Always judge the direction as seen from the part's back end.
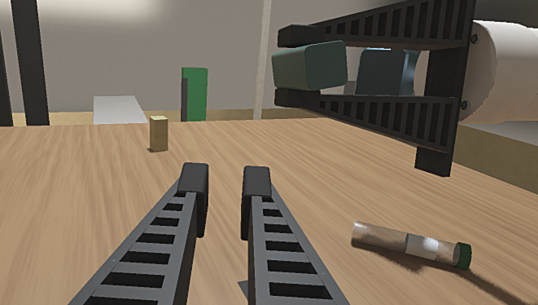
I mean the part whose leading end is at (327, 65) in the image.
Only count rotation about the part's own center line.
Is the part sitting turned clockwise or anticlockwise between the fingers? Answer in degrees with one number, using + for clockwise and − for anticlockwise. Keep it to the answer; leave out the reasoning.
10
